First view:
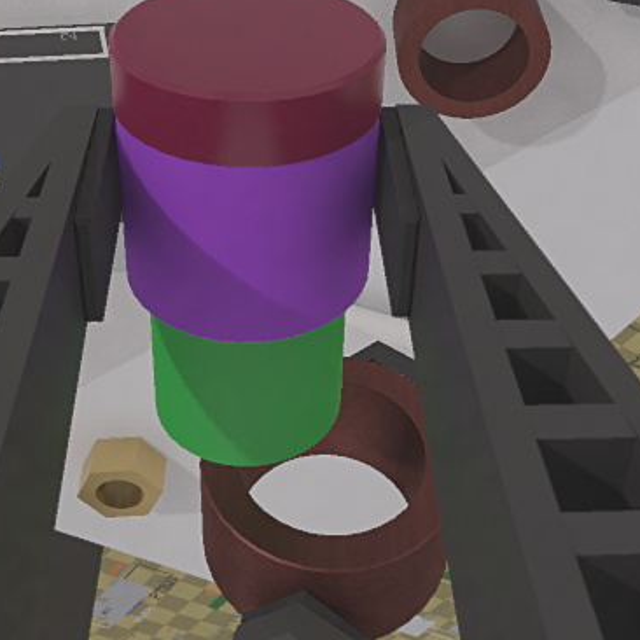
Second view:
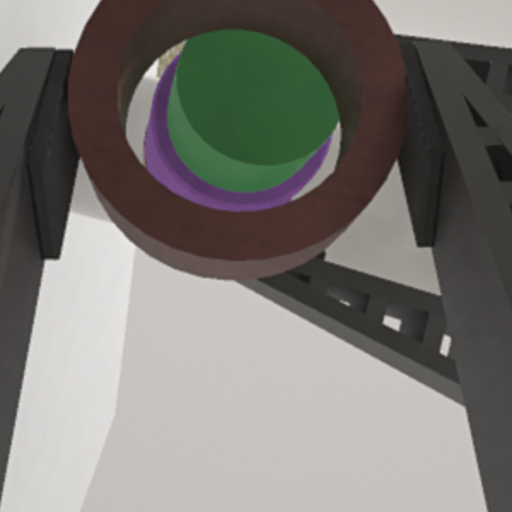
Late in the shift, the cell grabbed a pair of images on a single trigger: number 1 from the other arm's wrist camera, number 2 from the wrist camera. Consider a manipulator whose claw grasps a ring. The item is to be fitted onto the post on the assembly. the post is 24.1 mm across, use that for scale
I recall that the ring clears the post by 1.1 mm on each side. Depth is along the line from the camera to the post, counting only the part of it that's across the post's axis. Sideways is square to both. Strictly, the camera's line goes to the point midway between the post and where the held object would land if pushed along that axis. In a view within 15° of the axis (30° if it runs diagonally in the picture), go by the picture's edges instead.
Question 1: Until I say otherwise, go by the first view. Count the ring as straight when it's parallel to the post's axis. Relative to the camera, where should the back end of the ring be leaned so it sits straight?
Toward the camera

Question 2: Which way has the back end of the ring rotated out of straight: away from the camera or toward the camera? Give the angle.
Away from the camera, 5°

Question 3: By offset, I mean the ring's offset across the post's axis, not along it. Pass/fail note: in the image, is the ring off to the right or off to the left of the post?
Off to the right

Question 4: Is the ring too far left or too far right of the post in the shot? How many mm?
Right, 11.3 mm

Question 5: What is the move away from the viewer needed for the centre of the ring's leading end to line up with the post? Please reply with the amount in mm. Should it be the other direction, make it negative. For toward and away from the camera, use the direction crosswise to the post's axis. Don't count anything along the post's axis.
-2.9

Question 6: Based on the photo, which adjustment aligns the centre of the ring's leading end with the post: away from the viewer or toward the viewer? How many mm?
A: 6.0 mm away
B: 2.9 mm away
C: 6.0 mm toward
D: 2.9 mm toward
D
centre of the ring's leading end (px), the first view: x=331, y=451
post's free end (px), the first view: x=248, y=394
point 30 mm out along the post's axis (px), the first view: x=248, y=549
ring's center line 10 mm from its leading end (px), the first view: x=328, y=496
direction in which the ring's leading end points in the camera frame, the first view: [0.03, -0.83, -0.56]
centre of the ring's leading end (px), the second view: x=234, y=130
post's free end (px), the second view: x=263, y=80
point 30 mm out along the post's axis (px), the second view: x=303, y=6
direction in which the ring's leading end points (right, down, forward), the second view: [-0.12, 0.32, 0.94]
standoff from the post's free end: 13.0 mm
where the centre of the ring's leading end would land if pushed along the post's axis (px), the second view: x=222, y=152
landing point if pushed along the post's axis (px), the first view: x=335, y=381

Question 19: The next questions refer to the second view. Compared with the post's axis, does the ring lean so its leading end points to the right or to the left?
right

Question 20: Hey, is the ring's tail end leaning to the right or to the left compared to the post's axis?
left
